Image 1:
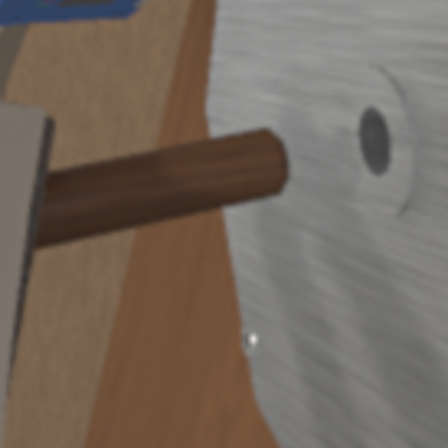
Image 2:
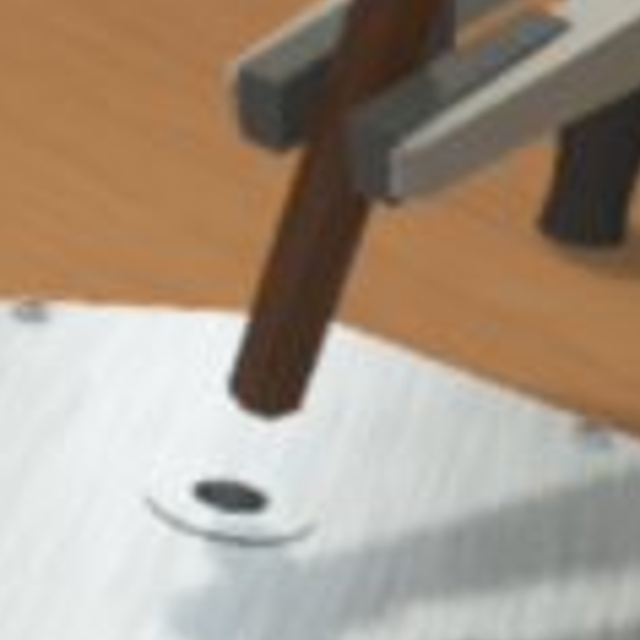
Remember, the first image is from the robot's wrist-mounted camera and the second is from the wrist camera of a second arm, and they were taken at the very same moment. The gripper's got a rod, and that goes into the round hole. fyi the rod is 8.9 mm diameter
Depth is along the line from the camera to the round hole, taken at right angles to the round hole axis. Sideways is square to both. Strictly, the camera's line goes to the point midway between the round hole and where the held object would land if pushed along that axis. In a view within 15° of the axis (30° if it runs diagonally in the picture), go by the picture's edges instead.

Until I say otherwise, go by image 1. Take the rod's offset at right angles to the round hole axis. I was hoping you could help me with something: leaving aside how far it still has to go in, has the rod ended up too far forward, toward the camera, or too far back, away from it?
back
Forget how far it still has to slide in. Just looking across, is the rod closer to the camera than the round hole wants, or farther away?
farther away
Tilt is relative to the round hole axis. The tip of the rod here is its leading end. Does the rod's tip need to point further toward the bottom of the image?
Yes
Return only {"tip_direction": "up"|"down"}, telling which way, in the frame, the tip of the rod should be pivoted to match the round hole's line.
{"tip_direction": "down"}
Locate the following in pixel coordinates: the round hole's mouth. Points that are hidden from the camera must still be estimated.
[374, 140]
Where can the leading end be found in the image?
[281, 159]
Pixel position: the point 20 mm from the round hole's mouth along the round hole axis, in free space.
[243, 154]
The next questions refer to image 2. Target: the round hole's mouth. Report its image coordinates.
[230, 496]
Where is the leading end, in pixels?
[260, 405]
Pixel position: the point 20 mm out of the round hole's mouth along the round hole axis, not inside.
[262, 343]
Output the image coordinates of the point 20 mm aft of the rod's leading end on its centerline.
[311, 255]
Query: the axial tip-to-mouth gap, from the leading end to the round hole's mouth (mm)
13.4 mm
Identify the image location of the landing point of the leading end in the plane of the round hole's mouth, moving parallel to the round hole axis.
[239, 507]
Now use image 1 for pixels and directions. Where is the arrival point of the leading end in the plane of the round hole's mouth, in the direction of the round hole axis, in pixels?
[367, 149]
